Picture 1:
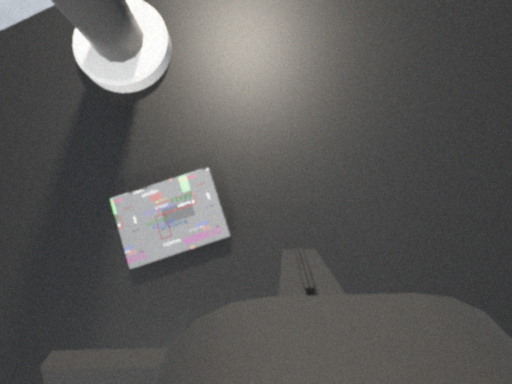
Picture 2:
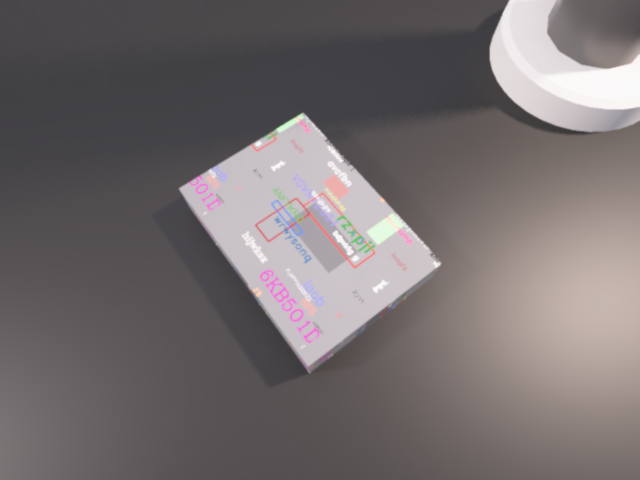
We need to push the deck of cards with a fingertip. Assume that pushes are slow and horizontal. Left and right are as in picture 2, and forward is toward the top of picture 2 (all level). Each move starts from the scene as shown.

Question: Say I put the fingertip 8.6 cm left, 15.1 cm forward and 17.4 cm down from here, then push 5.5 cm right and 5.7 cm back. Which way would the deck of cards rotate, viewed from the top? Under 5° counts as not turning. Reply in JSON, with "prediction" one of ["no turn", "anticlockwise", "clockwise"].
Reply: {"prediction": "anticlockwise"}

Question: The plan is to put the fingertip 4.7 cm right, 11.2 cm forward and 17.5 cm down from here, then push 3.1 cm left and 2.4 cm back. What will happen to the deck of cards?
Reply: It slides, and turns clockwise by about 25° (seen from above).

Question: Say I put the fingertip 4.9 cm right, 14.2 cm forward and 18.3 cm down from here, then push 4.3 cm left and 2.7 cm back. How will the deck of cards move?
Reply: It slides, and turns counterclockwise by about 10° (seen from above).

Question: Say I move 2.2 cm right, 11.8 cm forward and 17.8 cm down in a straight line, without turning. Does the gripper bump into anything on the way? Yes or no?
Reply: Yes

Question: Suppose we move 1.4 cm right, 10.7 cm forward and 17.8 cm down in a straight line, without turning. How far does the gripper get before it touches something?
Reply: About 19.5 cm

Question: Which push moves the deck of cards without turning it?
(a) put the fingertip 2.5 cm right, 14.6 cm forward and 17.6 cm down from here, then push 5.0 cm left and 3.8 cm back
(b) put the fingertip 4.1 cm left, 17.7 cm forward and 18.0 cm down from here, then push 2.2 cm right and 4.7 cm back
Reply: (b)

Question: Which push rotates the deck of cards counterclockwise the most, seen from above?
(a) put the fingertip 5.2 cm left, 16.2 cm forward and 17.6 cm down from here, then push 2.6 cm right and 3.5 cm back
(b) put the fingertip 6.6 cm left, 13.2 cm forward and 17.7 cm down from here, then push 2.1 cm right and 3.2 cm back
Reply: (b)
